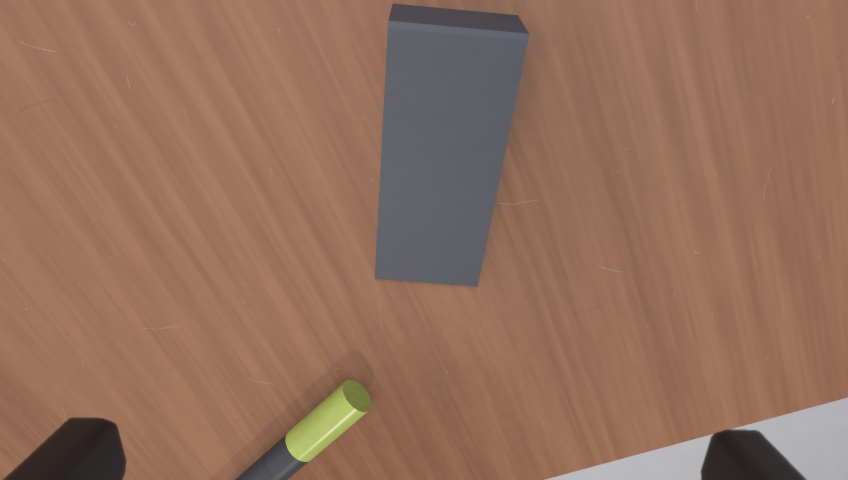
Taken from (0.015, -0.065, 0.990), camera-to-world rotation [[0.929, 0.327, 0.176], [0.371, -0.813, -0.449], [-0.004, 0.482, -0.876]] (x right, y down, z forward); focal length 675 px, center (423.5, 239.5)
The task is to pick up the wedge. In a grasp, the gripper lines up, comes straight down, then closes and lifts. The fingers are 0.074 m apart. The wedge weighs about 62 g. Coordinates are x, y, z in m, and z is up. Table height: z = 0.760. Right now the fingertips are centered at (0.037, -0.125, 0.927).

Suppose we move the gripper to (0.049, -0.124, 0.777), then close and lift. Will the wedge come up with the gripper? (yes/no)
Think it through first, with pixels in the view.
Open fingertips: (341, 102) and (570, 107)
Their height above the table: 0.017 m
Way in: clear.
The fingers overlap it by 0.007 m from their tips.
Width at the pads: 0.041 m
Once gripped, the pads press on it about 5° from head-on.
Weight: about 62 g
Center of mass: (444, 130), 0.011 m horizontally from the middle of where it's gripped
The pads can hold that.
Answer: yes

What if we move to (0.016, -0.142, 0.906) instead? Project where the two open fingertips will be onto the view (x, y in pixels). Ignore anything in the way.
(21, 379) and (484, 388)
